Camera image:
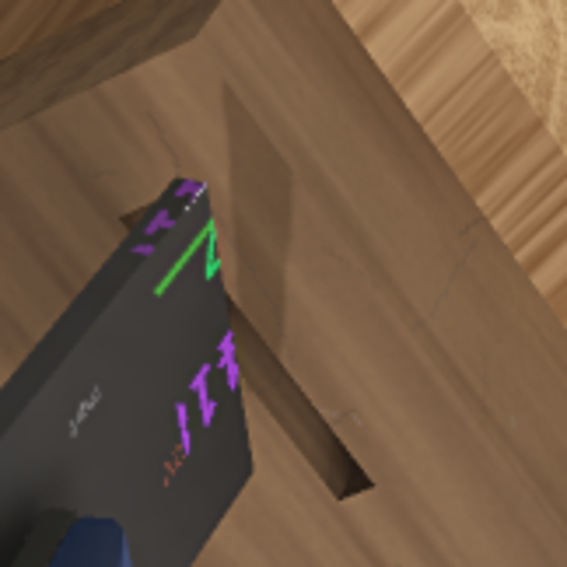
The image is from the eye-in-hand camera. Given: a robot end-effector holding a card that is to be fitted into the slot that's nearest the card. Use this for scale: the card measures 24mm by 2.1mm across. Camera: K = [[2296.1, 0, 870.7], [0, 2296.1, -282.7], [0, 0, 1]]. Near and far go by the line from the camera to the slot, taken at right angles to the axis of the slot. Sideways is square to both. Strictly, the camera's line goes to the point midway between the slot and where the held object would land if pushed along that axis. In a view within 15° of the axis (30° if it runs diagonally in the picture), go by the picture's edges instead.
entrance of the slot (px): (249, 355)
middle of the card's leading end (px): (218, 327)
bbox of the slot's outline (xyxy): [118, 200, 376, 501]
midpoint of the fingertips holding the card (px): (22, 550)
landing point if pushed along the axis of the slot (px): (236, 295)
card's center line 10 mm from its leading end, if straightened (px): (155, 435)

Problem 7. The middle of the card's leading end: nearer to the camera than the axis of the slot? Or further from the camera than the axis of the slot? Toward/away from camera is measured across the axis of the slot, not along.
nearer

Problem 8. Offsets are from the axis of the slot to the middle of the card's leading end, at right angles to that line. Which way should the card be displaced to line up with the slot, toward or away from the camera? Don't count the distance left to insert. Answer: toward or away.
away

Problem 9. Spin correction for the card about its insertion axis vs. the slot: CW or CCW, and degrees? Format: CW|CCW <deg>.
CCW 31

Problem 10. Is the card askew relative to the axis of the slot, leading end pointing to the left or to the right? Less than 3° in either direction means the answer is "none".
right

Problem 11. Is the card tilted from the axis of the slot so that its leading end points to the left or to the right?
right

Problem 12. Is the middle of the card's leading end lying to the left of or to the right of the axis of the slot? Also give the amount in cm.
0.26 cm left

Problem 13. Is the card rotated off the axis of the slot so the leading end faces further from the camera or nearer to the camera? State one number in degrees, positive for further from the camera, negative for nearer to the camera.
-9

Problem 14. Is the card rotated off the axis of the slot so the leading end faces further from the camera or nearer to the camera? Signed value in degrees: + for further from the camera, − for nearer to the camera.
-9
